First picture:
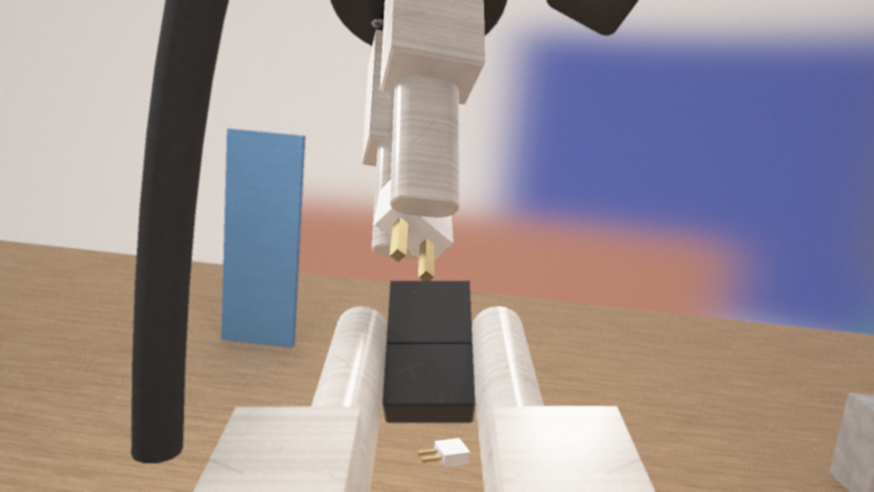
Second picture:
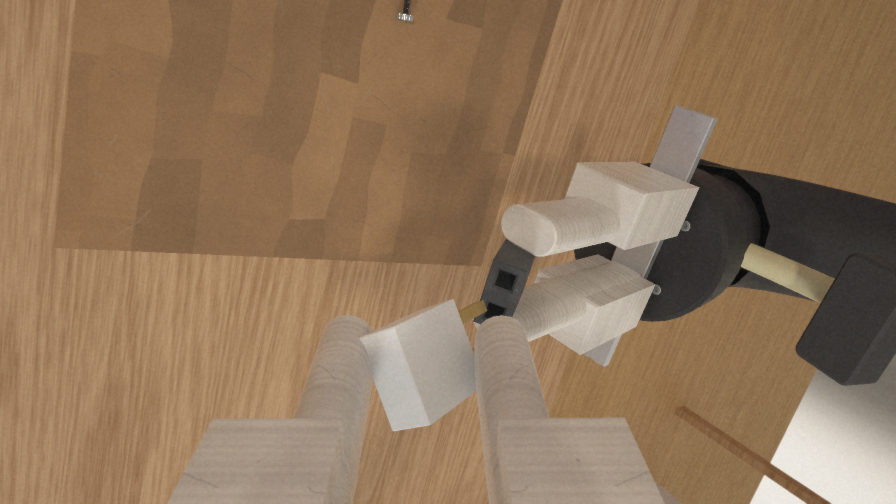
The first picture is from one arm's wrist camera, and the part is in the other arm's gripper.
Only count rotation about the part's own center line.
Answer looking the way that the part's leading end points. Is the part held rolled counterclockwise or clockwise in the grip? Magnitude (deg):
26° counterclockwise
